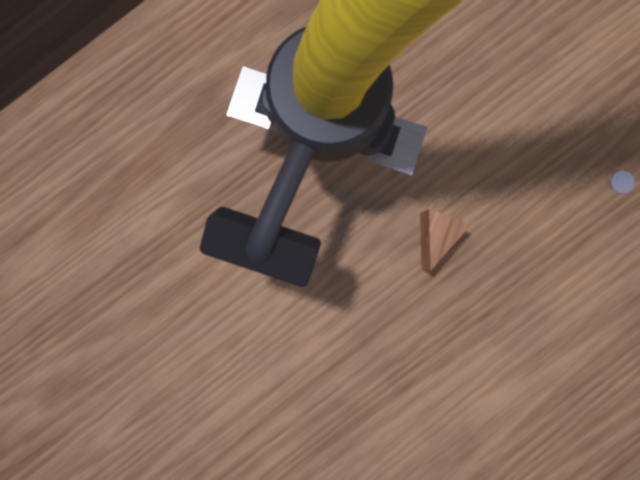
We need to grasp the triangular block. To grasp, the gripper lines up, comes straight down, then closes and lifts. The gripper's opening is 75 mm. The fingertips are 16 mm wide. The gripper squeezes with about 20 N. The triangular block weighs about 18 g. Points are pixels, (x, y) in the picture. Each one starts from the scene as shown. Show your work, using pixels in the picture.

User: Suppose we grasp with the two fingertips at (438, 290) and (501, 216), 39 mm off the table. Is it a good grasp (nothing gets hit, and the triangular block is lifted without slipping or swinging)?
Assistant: Way in: clear.
Between the pads: nothing. They close 5 mm to the side of it.
Answer: No

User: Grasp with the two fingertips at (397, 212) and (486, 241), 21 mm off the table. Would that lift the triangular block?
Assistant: Way in: clear.
The fingers overlap it by 19 mm from their tips.
Width at the pads: 33 mm
Once gripped, the pads press on it head-on.
Weight: about 18 g
Center of mass: (438, 235), 10 mm horizontally from the middle of where it's gripped
The pads can hold that.
Answer: Yes.

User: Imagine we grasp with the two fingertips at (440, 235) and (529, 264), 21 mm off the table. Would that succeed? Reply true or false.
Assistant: Way in: a finger hits the triangular block at (444, 223).
Answer: false
